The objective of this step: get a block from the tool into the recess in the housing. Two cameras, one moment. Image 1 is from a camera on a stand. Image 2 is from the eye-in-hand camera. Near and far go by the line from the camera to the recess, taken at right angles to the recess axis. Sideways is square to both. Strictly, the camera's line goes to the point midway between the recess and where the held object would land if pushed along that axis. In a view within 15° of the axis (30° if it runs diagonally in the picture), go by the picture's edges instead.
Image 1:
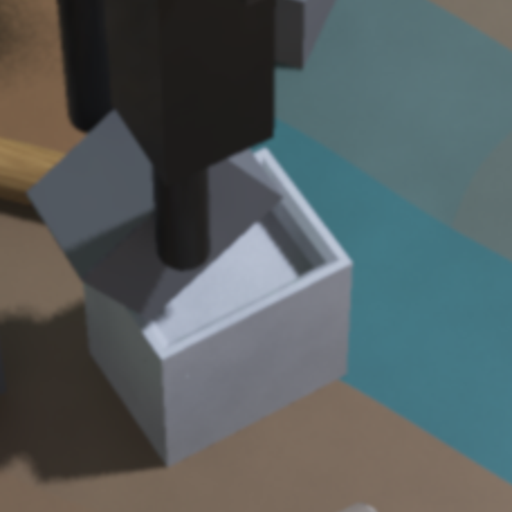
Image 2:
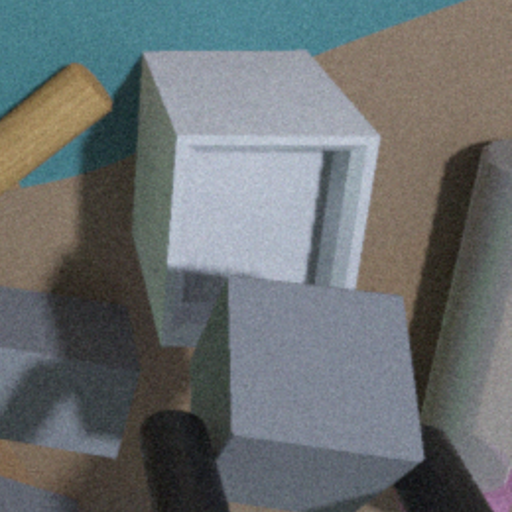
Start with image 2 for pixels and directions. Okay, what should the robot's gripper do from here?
Tilt the block's tail end 19.5° right and 26.8° towards the camera, pivoting on its leading end. Shift the block 2.7 mm right and 5.6 mm towards the camera. Then guide it straight in.
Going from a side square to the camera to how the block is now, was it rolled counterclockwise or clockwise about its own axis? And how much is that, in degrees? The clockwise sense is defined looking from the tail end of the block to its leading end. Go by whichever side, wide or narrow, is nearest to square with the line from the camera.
14.1° clockwise
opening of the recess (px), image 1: [215, 251]
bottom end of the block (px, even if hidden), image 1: [188, 216]
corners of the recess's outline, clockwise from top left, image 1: [103, 244], [260, 167], [327, 257], [168, 338]
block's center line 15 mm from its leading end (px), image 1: [149, 192]
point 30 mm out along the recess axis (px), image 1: [213, 169]
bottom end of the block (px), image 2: [285, 329]
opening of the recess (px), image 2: [264, 247]
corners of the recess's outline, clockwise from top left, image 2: [197, 154], [354, 155], [326, 334], [182, 330]
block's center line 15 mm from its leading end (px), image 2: [290, 412]
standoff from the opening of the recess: 17.6 mm
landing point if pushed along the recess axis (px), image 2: [260, 274]
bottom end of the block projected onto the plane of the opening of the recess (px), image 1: [190, 263]
